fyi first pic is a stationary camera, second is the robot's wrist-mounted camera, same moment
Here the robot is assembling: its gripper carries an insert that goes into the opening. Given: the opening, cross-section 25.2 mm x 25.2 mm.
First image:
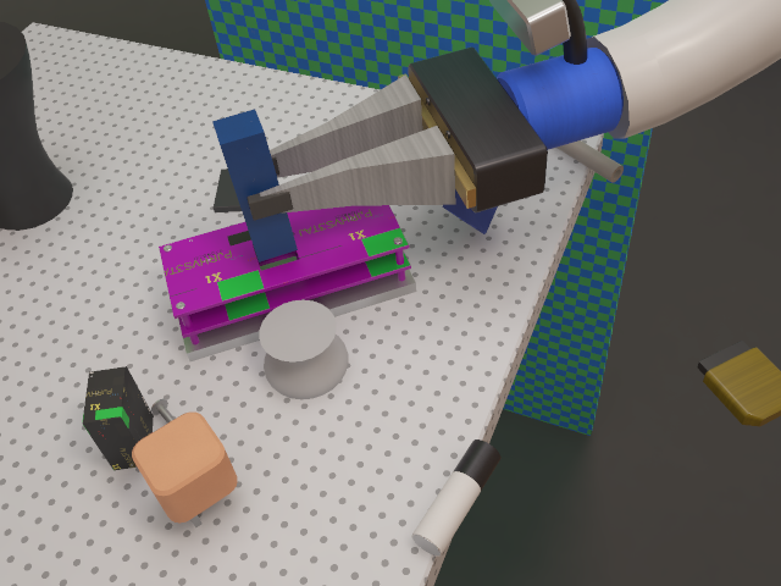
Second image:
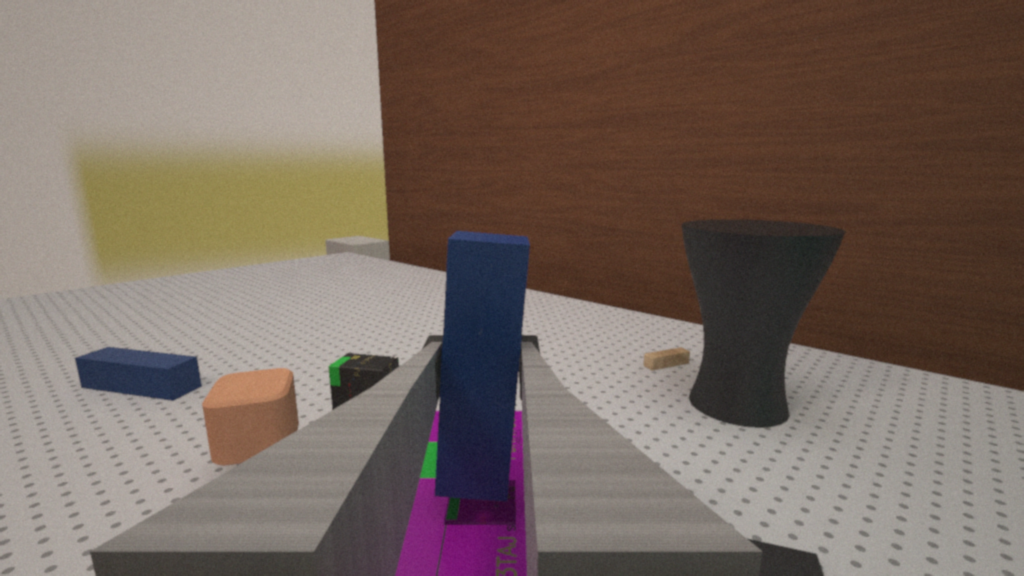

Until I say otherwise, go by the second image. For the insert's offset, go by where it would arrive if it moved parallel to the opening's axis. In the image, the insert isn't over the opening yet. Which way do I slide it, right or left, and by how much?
Right, 2.8 mm

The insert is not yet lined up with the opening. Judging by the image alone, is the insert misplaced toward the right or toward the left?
Toward the left

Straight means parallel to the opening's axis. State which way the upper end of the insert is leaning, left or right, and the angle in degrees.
Right, 5 degrees
